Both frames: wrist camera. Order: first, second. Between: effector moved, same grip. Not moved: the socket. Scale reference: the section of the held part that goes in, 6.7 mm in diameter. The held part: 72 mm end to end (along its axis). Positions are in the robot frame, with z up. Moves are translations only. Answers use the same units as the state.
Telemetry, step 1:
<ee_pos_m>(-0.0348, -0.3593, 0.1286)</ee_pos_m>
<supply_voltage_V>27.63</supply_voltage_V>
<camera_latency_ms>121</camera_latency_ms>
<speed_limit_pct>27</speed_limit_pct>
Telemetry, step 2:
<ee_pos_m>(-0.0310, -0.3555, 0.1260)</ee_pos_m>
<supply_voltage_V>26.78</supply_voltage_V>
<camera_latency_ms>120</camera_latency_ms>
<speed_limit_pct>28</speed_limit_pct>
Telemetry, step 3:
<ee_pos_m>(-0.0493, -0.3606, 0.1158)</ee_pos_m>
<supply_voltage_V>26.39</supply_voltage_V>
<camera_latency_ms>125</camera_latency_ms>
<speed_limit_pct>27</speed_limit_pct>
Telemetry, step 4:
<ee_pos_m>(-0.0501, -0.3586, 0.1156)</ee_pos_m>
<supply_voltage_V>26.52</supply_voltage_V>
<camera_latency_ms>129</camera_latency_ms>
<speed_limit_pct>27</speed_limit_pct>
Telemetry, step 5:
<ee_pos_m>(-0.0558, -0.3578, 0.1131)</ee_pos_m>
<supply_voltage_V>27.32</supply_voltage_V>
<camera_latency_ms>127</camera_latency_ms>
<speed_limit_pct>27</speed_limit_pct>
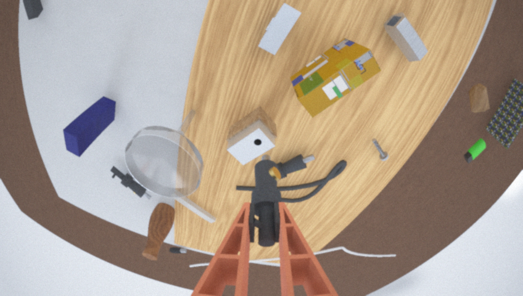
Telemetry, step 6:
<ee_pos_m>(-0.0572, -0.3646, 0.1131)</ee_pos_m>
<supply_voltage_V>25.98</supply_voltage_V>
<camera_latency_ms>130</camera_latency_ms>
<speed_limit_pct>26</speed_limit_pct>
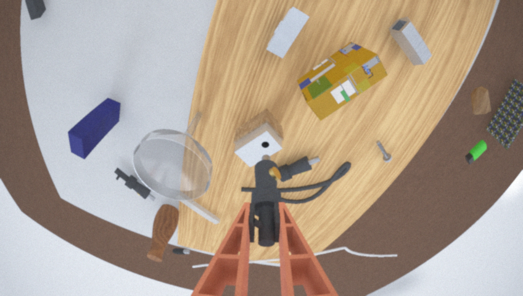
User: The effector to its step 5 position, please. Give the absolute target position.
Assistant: (-0.0558, -0.3578, 0.1131)
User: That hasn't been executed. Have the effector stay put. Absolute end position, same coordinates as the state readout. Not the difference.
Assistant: (-0.0572, -0.3646, 0.1131)
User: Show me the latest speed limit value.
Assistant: 26%
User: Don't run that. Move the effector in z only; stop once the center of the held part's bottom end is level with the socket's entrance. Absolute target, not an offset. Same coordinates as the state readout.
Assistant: (-0.0572, -0.3646, 0.0905)
